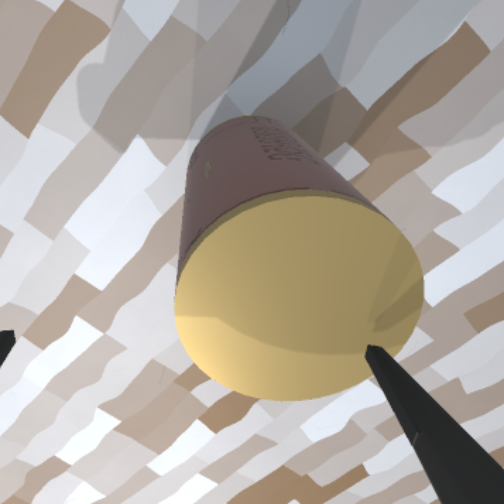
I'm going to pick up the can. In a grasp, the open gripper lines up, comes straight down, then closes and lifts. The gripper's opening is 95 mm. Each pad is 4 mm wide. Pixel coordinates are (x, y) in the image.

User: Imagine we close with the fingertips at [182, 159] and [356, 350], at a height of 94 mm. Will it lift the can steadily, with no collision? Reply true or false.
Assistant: true
